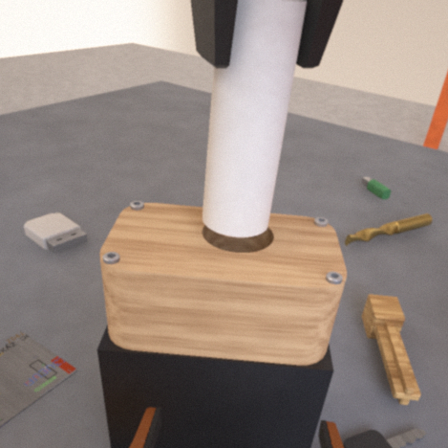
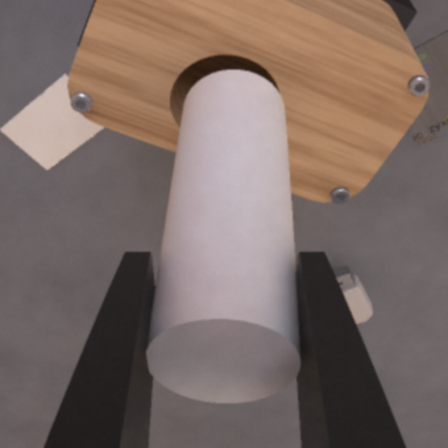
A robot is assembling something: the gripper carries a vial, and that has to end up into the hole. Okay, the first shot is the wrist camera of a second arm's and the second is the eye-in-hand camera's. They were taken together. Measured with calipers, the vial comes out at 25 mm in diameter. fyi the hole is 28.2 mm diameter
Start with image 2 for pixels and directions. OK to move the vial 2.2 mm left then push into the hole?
Not yet. Tilt the vial's tail end 2.1° right, pivoting on its tip. Then make that move, and guide it straight in.
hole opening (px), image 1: [238, 233]
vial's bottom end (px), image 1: [235, 222]
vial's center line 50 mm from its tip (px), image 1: [252, 80]
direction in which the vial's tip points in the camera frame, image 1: [-0.10, 0.81, 0.58]
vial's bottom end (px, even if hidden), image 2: [234, 111]
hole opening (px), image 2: [225, 103]
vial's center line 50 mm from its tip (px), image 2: [227, 263]
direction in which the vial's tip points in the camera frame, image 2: [0.04, -0.59, 0.81]
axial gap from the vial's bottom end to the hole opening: 5.5 mm
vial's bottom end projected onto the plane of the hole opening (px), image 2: [233, 99]
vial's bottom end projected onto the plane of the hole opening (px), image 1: [233, 235]
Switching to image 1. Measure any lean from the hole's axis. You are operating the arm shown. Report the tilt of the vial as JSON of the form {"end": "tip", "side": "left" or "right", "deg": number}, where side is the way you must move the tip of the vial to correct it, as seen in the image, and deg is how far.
{"end": "tip", "side": "right", "deg": 1.9}
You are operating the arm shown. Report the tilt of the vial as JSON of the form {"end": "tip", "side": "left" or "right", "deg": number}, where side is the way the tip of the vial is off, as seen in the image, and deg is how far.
{"end": "tip", "side": "left", "deg": 1.9}
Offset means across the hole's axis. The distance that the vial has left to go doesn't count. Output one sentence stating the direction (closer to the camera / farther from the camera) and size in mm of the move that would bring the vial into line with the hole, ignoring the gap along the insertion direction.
Move it 1.9 mm farther from the camera.
